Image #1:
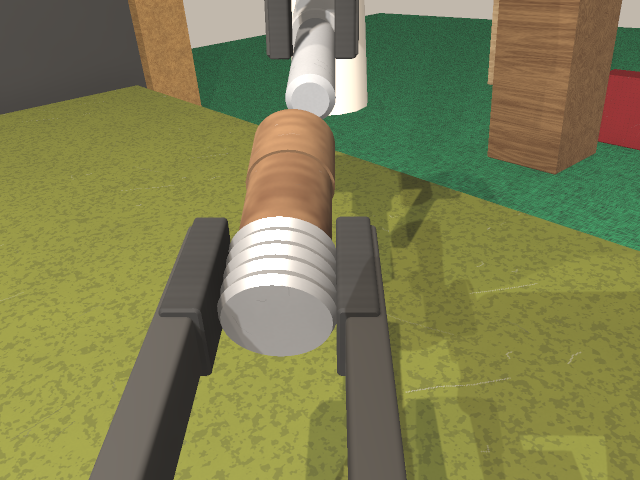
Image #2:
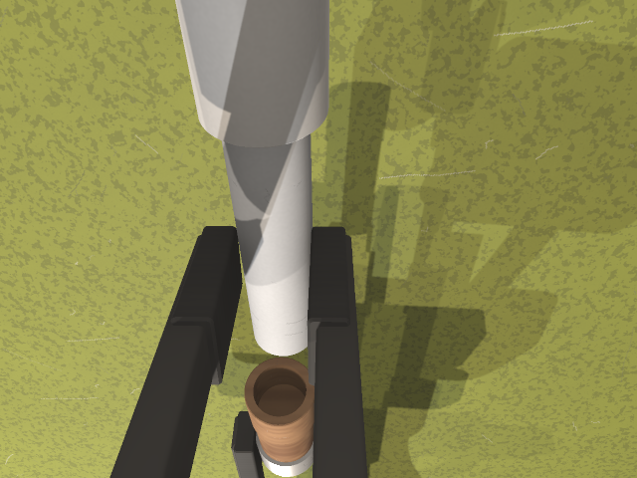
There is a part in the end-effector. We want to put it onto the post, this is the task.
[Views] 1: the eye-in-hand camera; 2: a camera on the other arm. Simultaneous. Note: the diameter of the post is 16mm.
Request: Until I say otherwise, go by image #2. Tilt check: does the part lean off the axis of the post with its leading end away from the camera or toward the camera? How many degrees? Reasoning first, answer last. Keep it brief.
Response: Leading end at (279, 390)
50 mm back along its center line: (287, 438)
If it were straight, that would be at (287, 454)
The difference has a component of 15.6 px away from the camera
At about 2.62 px/mm, that's 15.6 / 2.62 = 6.0 mm
Its rear end leans asin(6.0 / 50) = 7° that way, so its leading end points toward the camera
So: 7 deg toward
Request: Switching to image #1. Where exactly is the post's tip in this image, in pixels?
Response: (310, 101)
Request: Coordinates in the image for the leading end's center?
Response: (294, 144)
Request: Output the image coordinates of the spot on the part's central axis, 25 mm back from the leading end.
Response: (288, 203)
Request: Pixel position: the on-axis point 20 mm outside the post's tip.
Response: (307, 128)
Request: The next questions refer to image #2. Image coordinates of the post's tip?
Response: (284, 333)
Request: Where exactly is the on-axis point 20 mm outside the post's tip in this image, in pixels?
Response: (288, 371)
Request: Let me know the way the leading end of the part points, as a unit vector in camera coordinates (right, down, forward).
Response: [0.00, -0.59, -0.81]
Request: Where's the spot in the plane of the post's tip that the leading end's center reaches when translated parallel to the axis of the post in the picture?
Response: (272, 334)
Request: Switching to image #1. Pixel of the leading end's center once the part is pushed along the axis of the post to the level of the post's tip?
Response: (300, 100)
